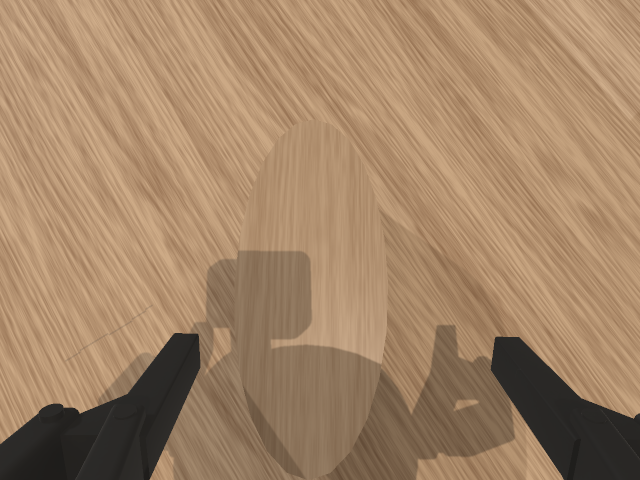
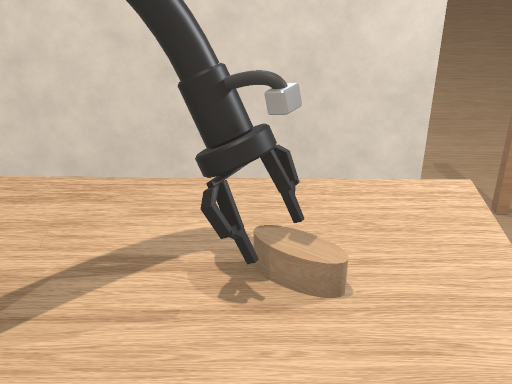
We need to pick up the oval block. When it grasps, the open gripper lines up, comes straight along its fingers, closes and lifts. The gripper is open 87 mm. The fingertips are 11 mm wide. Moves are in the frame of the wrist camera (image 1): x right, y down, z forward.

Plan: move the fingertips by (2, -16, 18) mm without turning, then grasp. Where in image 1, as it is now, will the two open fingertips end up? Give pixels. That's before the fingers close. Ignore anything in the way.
(219, 291) and (478, 294)

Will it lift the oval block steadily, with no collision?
Yes.

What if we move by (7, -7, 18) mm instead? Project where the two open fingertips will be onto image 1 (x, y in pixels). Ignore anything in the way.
(233, 317) and (492, 320)

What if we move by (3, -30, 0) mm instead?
(210, 249) and (503, 253)

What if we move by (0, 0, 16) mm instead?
(212, 339) and (475, 342)

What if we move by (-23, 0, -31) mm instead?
(65, 383) and (445, 387)

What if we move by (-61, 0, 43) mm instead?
(72, 323) and (296, 325)

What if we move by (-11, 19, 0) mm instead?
(163, 413) and (456, 416)

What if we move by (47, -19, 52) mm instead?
(347, 274) and (558, 276)
